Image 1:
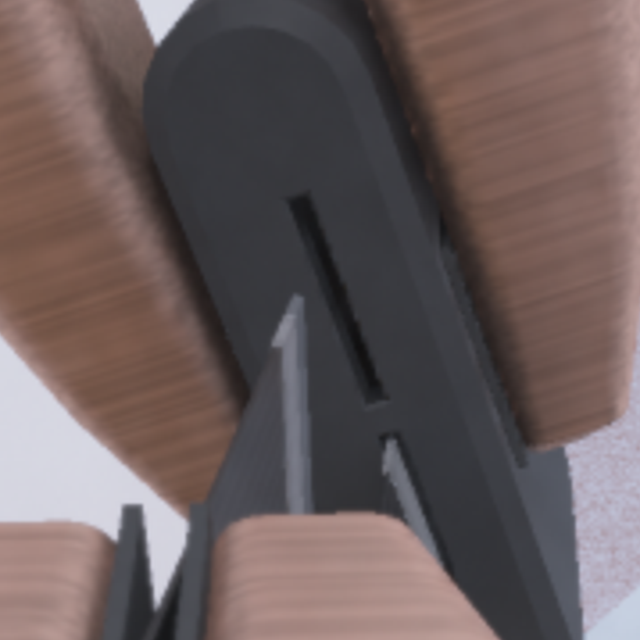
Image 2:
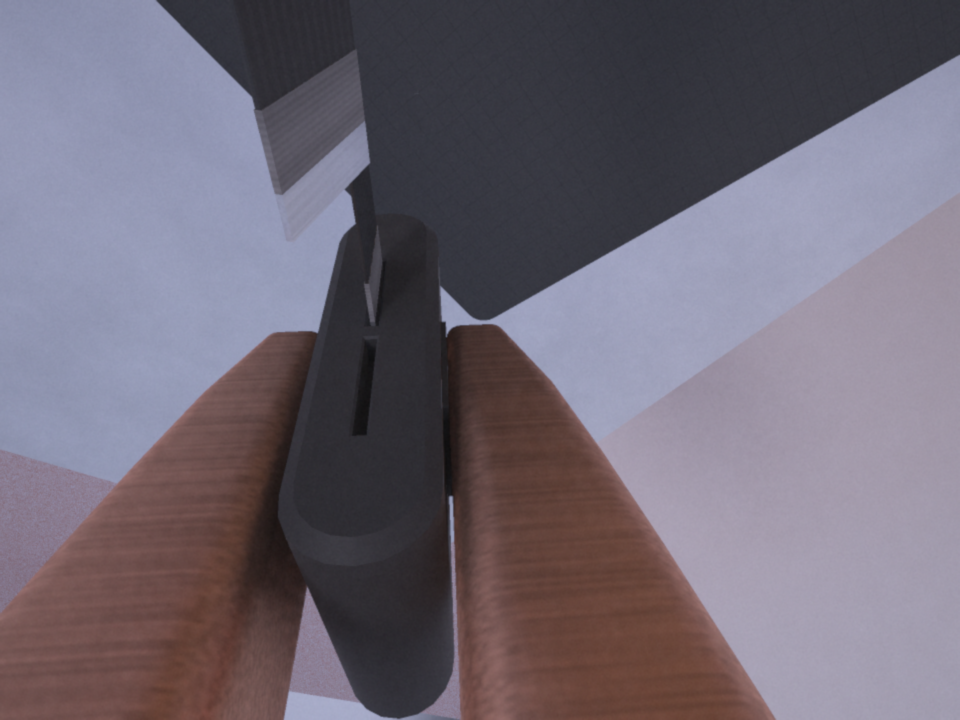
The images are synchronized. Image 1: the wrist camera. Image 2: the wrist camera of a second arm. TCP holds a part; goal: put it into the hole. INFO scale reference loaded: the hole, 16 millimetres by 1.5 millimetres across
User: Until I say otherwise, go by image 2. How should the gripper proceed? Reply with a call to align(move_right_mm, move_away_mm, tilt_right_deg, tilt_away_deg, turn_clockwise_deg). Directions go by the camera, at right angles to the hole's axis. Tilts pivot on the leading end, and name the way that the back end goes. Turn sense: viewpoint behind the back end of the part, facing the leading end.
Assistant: align(-0.1, 0.4, -1, 2, -19)
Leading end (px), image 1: x=303, y=416
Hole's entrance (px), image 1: x=337, y=303
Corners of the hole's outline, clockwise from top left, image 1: x=286, y=201, x=307, y=195, x=385, y=400, x=366, y=407
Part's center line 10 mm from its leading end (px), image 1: x=282, y=475
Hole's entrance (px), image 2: x=365, y=381
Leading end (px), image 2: x=332, y=197
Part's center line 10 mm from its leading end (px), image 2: x=311, y=75
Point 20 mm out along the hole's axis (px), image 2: x=336, y=225
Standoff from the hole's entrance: 22.9 mm
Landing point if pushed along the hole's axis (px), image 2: x=366, y=383
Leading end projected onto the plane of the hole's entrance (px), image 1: x=332, y=299

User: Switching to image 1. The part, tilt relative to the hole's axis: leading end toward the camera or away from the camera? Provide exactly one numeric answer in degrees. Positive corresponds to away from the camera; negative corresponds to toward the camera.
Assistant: 1
